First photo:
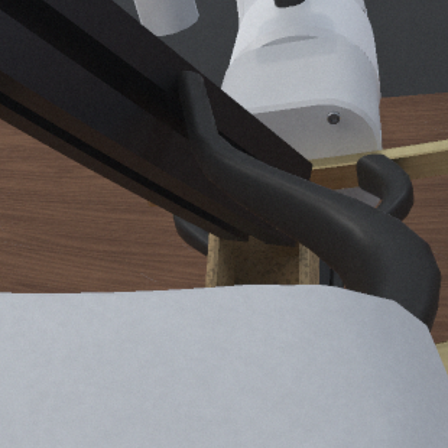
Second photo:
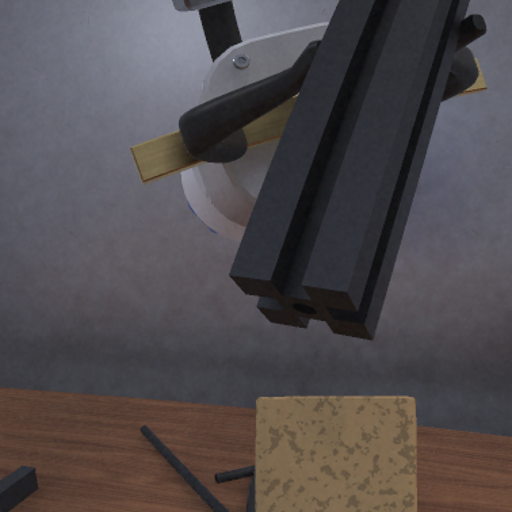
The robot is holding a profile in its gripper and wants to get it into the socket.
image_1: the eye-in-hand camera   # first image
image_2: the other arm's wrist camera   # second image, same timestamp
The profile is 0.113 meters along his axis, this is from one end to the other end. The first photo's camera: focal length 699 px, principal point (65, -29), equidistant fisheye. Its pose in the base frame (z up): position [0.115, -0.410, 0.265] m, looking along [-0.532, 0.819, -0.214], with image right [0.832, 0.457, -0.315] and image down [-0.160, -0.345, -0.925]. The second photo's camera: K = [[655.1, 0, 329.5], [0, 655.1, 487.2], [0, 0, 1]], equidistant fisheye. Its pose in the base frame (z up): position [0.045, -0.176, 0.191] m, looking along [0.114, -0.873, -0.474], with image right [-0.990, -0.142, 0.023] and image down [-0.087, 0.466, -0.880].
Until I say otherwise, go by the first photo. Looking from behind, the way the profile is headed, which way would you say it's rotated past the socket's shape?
Clockwise.

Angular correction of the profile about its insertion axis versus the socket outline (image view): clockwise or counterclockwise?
counterclockwise

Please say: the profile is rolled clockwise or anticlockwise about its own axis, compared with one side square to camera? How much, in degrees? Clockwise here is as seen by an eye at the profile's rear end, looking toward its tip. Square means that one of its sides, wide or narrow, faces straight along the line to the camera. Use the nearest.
Anticlockwise, 24 degrees

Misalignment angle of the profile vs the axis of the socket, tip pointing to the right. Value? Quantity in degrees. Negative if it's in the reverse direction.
16

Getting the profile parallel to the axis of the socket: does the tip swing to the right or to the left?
Left

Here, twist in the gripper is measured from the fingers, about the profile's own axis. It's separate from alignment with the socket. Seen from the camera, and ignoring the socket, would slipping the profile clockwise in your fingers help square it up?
No

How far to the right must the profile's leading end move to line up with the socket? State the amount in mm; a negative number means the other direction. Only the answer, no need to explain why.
-10.3

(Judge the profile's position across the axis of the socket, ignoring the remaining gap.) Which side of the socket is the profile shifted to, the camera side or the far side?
The far side, 8.3 mm.

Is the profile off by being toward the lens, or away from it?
Away from the lens, 8.3 mm.

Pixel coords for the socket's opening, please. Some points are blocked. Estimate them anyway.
(256, 271)

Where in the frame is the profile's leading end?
(267, 202)

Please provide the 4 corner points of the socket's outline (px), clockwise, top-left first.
(218, 236), (298, 229), (297, 309), (213, 313)

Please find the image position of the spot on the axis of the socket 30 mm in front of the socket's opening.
(228, 229)

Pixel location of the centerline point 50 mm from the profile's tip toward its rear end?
(143, 122)

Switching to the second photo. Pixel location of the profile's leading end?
(304, 308)

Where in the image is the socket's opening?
(335, 407)

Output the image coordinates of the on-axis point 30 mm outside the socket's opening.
(335, 252)

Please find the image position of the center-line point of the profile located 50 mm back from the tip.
(378, 86)

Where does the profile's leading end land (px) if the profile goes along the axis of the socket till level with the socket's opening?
(303, 396)

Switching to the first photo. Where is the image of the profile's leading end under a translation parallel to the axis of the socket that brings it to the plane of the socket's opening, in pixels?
(278, 225)

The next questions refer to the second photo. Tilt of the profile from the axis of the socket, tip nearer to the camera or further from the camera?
Nearer

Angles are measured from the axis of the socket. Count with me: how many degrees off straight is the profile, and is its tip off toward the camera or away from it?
3 degrees, toward the camera.

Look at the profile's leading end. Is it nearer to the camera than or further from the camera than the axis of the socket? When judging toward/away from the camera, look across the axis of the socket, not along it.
Nearer

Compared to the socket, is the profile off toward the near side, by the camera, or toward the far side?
Toward the near side, 12.1 mm.
